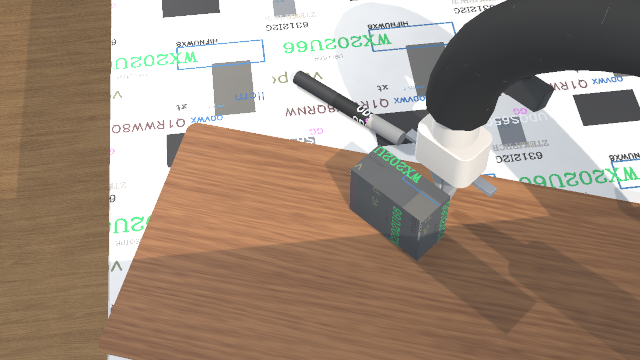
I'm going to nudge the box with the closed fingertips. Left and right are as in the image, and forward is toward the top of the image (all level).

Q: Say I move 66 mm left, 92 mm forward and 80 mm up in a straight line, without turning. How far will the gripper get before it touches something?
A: All the way
